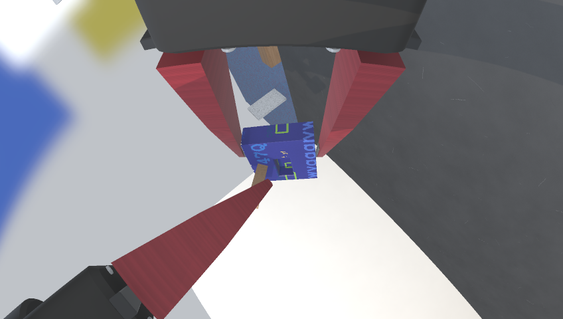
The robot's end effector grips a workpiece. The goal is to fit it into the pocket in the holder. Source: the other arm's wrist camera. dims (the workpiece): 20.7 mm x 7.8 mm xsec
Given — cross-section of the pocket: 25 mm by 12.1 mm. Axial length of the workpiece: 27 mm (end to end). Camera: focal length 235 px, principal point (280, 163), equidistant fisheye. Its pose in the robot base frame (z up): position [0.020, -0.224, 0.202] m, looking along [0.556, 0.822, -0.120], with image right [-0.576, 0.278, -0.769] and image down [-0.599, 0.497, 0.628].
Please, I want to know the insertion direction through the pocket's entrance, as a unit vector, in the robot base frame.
[0.79, 0.03, -0.61]

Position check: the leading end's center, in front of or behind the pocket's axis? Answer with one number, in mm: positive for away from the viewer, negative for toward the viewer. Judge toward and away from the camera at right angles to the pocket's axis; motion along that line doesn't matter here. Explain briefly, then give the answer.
Leading end at (261, 173), pocket at (284, 167)
Gap along the axis ≈ 4.2 mm
Pushed straight in, it lands at (261, 169)
Its miss has a component of 2.6 px away from the viewer
Scale that way ≈ 0.66 px/mm
Offset = 2.6 / 0.66 = 3.9 mm
Answer: 3.9

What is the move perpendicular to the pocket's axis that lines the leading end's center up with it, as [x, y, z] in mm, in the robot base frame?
[-11.3, 2.2, -14.4]

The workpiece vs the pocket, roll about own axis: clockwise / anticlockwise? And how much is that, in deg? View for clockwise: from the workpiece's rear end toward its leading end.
20° clockwise

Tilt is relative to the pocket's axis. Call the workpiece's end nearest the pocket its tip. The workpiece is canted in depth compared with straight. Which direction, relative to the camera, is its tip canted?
Away from the camera

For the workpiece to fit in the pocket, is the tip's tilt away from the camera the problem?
Yes

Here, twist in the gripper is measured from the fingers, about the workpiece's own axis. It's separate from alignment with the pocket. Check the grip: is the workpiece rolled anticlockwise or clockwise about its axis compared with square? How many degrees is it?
21° anticlockwise

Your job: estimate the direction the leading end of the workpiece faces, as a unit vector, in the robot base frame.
[0.74, 0.32, -0.59]
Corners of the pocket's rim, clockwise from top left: (273, 159), (289, 158), (293, 175), (279, 176)
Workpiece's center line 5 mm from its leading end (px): (259, 178)
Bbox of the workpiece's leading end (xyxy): [254, 163, 268, 183]
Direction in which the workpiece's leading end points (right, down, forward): [0.12, -0.66, 0.75]
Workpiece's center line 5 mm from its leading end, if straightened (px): (260, 179)
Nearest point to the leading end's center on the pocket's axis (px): (284, 172)
